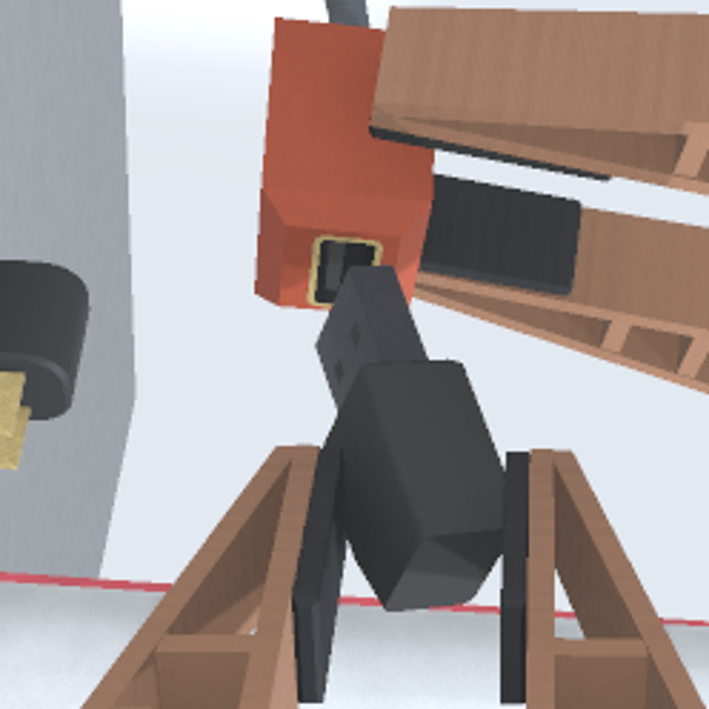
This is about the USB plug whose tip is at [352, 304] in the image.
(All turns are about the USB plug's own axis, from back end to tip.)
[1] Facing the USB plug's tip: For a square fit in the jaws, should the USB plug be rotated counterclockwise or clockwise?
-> clockwise

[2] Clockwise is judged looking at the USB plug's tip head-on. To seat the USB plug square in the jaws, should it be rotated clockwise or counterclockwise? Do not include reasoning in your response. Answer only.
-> clockwise

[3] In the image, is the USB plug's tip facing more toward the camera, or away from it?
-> away

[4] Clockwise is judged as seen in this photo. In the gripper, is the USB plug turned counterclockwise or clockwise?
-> clockwise
